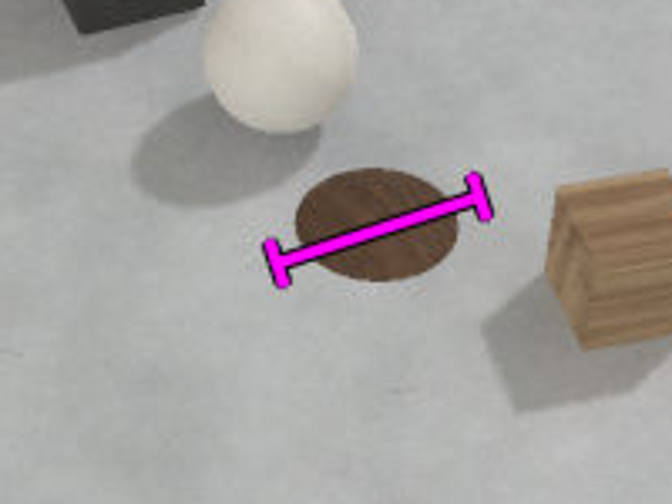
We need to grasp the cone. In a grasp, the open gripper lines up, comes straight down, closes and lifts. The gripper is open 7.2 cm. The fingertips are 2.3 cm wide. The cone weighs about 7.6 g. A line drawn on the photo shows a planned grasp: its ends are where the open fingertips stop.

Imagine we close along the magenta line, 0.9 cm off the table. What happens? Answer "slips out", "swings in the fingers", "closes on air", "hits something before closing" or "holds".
slips out
